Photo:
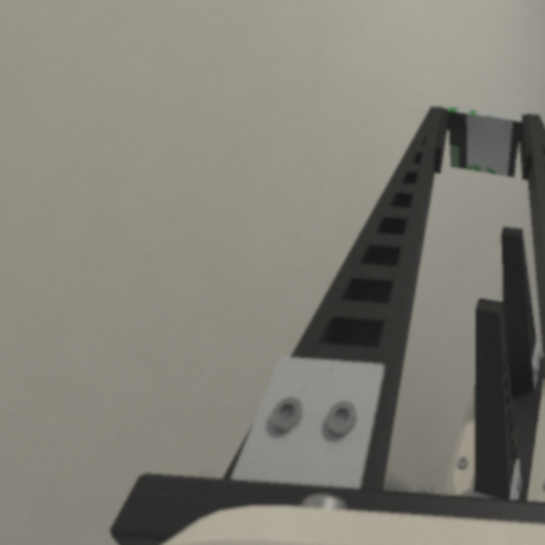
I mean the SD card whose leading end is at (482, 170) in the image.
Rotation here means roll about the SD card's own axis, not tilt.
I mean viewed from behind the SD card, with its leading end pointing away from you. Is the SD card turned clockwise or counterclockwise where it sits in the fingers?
clockwise

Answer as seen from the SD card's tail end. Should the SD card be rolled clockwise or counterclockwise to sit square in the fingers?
counterclockwise

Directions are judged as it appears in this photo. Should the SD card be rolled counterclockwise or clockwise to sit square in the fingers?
counterclockwise
